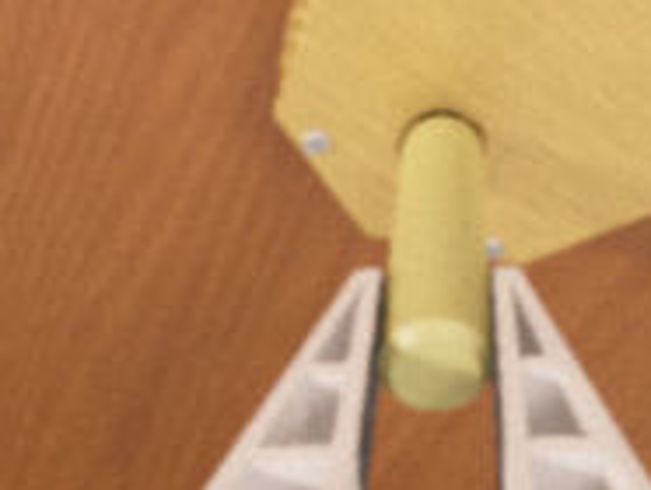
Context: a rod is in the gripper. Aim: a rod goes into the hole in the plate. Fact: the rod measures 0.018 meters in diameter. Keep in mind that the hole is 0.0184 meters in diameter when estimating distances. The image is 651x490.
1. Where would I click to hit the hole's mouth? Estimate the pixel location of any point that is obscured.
(441, 144)
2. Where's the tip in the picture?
(442, 149)
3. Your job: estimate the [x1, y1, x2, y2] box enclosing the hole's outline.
[402, 114, 479, 173]
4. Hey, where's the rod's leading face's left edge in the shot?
(412, 151)
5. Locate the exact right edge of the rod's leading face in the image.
(472, 146)
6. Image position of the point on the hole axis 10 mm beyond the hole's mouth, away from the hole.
(444, 172)
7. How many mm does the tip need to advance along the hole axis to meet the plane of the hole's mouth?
3.4 mm
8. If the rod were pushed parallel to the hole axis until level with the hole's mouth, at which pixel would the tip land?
(441, 140)
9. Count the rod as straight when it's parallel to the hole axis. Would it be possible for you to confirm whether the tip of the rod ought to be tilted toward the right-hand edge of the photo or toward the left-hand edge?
It ought to be tilted toward the left-hand edge.
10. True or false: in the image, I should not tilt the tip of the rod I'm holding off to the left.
False
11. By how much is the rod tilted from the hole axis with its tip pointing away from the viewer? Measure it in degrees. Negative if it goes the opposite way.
+13
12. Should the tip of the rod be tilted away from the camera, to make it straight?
No
